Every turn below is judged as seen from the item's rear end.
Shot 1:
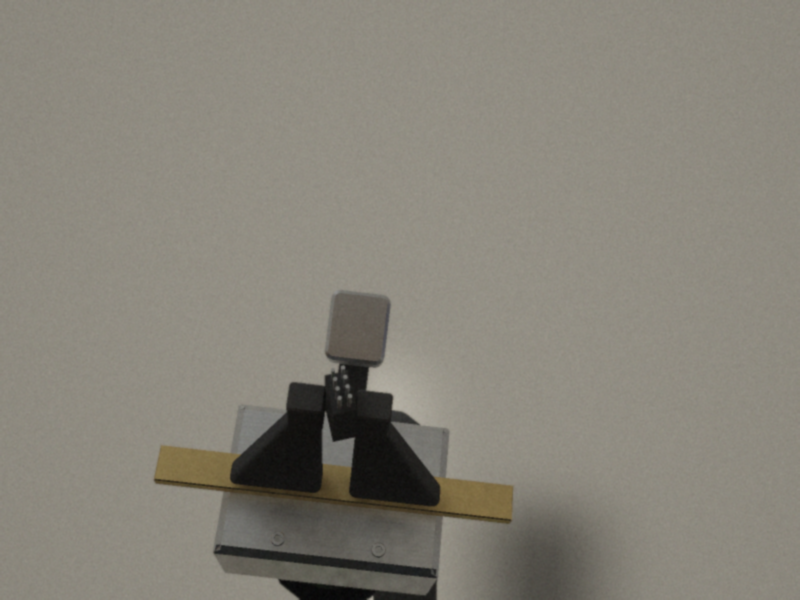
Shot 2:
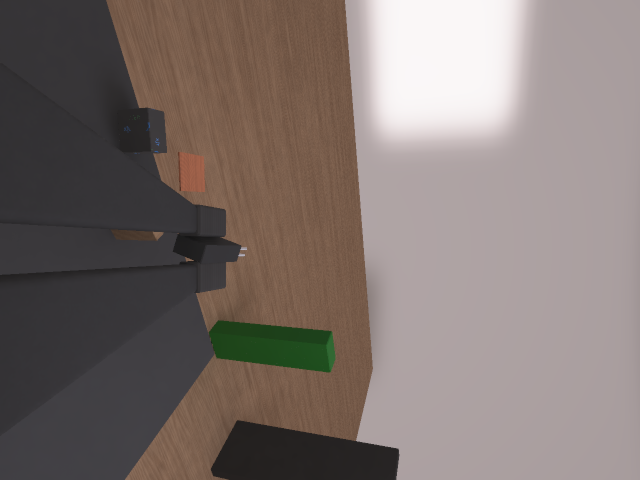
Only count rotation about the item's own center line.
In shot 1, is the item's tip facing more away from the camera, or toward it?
Toward
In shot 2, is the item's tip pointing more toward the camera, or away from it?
Away
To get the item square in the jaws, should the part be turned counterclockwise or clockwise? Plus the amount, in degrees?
Counterclockwise, 19.5°
